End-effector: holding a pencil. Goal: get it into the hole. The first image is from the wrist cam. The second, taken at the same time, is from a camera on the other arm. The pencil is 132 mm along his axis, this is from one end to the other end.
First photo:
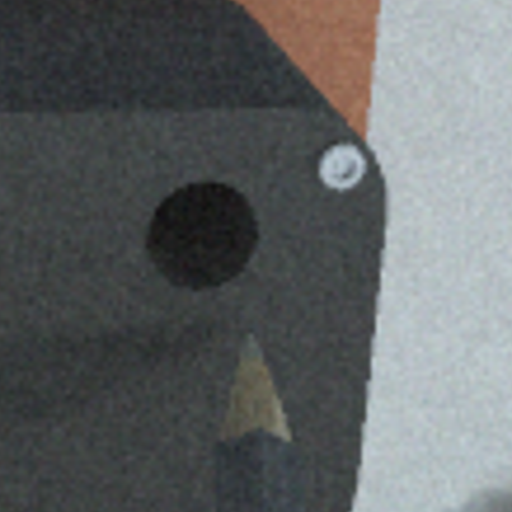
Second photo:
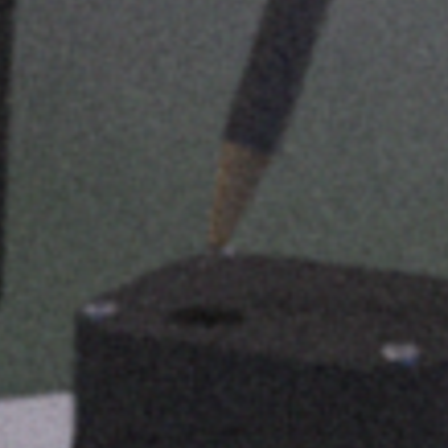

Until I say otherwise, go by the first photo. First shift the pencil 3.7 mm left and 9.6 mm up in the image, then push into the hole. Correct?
Not yet. Tilt the pencil's tail end 14° right and 10° up in the image, pivoting on its leading end. Then make that move, and guide it straight in.
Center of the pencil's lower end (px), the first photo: (251, 337)
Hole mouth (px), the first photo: (202, 236)
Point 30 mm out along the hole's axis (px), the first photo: (292, 374)
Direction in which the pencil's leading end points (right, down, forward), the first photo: [-0.04, -0.69, 0.72]
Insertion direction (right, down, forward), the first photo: [-0.28, -0.53, 0.80]
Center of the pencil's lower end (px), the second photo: (205, 275)
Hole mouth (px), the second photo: (207, 316)
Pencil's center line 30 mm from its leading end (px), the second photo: (272, 80)
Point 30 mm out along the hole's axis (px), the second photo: (214, 103)
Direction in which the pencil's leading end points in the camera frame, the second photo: [-0.32, 0.95, 0.00]
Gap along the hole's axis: 3.3 mm
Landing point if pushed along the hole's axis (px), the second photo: (205, 297)
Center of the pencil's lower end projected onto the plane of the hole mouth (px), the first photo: (242, 323)
